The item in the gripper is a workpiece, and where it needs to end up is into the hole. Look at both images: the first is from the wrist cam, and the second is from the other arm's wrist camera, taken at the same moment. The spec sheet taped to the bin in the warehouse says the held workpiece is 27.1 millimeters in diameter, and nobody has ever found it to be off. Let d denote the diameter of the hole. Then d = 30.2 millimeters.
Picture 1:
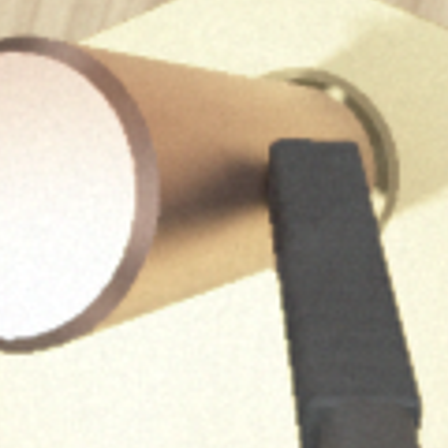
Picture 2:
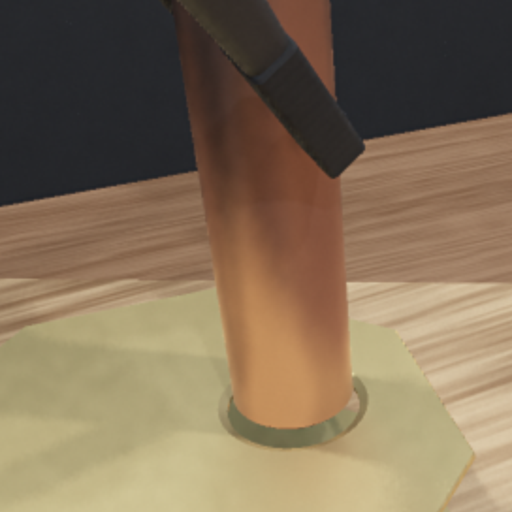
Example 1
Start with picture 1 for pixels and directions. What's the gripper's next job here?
It's lined up and straight, so guide it straight in.
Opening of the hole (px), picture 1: (298,169)
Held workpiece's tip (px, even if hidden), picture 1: (296,168)
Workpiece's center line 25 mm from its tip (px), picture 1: (256,171)
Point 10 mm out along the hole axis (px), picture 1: (283,171)
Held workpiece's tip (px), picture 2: (293,395)
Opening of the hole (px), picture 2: (293,402)
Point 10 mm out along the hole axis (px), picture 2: (289,367)
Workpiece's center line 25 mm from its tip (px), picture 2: (283,303)
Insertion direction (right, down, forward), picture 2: [-0.01, 0.75, 0.66]
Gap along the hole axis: 2 mm
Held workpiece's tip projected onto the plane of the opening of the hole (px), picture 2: (294,401)
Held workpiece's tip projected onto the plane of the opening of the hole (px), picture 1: (299,168)
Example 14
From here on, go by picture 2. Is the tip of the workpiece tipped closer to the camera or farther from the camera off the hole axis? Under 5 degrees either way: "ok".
ok
